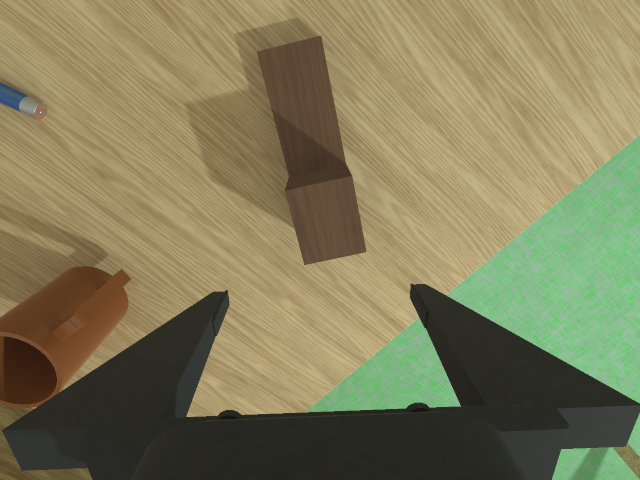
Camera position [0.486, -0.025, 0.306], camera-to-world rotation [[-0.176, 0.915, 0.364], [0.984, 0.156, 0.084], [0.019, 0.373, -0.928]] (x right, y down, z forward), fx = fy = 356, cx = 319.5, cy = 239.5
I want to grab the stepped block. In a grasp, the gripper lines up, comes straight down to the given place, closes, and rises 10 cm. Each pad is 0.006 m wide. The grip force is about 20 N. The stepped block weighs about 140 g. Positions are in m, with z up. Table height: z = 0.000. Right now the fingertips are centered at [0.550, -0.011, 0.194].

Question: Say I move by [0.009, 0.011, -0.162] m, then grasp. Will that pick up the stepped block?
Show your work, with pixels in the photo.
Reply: Open fingertips: [286, 201] and [368, 198]
Their height above the table: 0.032 m
Way in: clear.
The fingers overlap it by 0.031 m from their tips.
Width at the pads: 0.049 m
Once gripped, the pads press on it about 10° from head-on.
Weight: about 140 g
Center of mass: [319, 183], 0.012 m horizontally from the middle of where it's gripped
The pads can hold that.
Answer: Yes.
